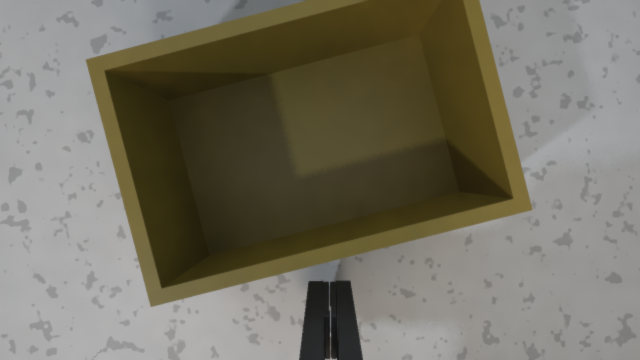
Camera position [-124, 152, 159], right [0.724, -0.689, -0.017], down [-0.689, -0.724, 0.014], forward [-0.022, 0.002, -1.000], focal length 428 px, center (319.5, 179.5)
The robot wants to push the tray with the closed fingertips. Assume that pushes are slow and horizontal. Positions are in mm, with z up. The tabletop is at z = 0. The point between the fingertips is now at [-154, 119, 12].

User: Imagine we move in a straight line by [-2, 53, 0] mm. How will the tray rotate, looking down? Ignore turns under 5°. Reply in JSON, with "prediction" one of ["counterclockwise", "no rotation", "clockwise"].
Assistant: {"prediction": "clockwise"}
